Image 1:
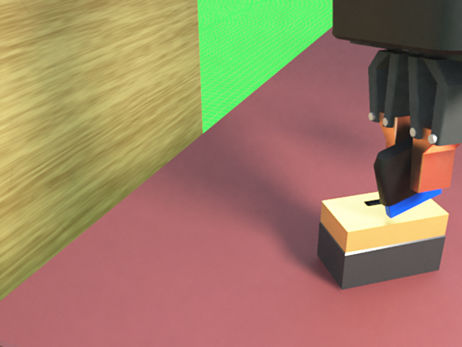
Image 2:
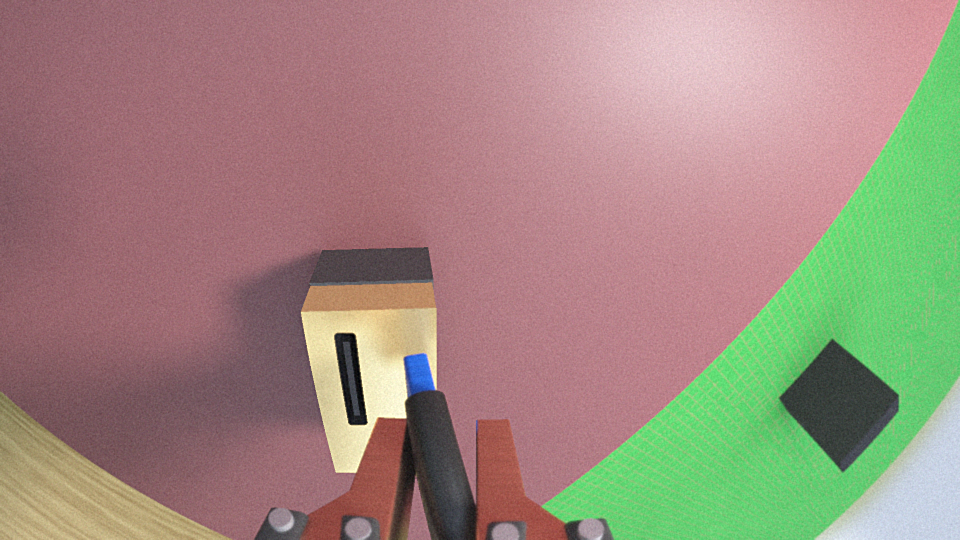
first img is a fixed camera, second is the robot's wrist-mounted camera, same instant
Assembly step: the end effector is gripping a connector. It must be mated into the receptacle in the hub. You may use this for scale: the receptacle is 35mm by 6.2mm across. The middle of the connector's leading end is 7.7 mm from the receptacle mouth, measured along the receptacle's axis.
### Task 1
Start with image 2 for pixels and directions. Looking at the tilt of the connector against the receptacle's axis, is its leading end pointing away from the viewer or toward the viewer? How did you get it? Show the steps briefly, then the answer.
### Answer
If it were straight, the connector would be seen about 41° from end-on
It's seen about 60° from end-on
Its rear end leans 60 - 41 = 19° away from the viewer, so its leading end points toward the viewer
=> Toward
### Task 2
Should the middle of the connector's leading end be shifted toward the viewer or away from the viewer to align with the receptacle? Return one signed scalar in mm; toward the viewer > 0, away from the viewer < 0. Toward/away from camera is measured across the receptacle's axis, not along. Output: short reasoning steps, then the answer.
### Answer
Image 2: leading end at [417, 389], receptacle at [351, 383]
Image 1: leading end at [413, 203], receptacle at [390, 199]
Let g be the gap along the axis, d the offset away from image 2's camera, and s the offset to the right in image 2
s ≈ 18.4 mm
In image 2 it looks -0.3 mm out along the axis: 0.64 g + 0.76 d - 0.08 s = -0.3
In image 1 it looks -0.1 mm out along the axis: 0.87 g - 0.23 d - 0.43 s = -0.1
Solving: g = 7.7 mm, d = -4.9 mm
=> -4.9
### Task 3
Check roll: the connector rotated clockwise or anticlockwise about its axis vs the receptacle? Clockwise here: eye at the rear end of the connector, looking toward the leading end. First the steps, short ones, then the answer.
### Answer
Across its leading end, its midline runs from [406, 391] to [427, 387]
Matched to the receptacle, that would run from [406, 391] to [427, 388]
So it's rolled about 2° anticlockwise
=> Anticlockwise
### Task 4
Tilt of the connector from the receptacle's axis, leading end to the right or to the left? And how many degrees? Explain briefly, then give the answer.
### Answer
Leading end at [417, 389]
30 mm back along its center line: [442, 493]
If it were straight, that would be at [425, 476]
The difference has a component of 20.6 px to the right
At about 4.38 px/mm, that's 20.6 / 4.38 = 4.7 mm
Its rear end leans asin(4.7 / 30) = 9° that way, so its leading end points to the left
=> Left, 9°
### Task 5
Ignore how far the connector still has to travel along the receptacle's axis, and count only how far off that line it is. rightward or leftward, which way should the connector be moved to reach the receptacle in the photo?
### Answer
leftward
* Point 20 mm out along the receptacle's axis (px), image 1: [394, 171]
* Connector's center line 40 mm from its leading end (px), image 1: [407, 151]
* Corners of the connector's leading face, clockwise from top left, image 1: [385, 213], [436, 187], [442, 193], [390, 219]
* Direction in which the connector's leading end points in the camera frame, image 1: [0.29, 0.72, 0.63]
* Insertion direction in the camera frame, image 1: [0.01, 0.88, 0.47]
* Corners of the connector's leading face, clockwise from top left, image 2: [402, 355], [426, 351], [428, 415], [409, 419]
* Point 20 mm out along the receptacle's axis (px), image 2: [346, 432]
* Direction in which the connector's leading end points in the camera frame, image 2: [-0.26, -0.69, 0.68]
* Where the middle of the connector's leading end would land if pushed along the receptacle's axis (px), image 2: [415, 372]
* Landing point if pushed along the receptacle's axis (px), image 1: [411, 214]
